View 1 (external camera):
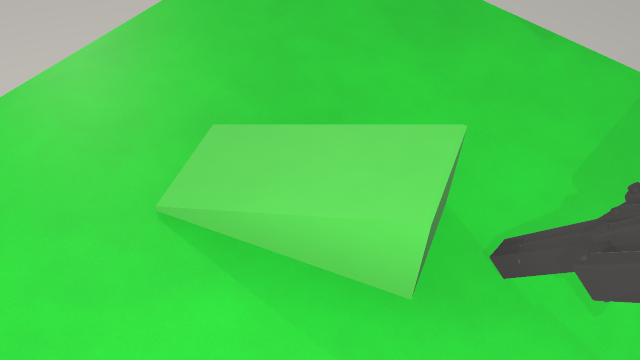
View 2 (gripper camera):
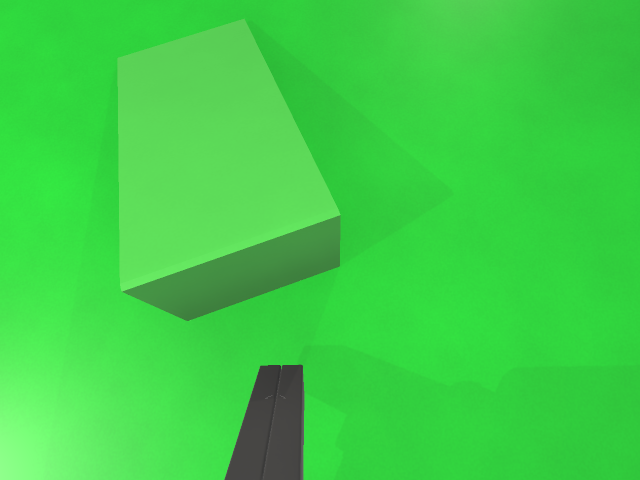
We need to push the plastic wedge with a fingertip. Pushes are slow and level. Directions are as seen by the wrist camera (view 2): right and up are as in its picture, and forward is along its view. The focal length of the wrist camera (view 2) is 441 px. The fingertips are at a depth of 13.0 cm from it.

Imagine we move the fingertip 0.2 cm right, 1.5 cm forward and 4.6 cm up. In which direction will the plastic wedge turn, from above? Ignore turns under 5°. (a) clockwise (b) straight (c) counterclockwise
c

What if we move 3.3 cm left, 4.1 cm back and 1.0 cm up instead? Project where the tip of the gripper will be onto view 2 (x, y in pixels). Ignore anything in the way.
(102, 395)
